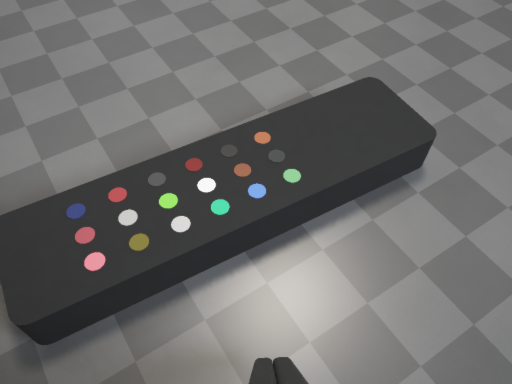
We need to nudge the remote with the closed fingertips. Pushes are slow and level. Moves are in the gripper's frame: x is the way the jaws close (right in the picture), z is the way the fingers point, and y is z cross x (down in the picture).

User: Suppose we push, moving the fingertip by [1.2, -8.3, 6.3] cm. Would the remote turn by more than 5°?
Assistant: Yes
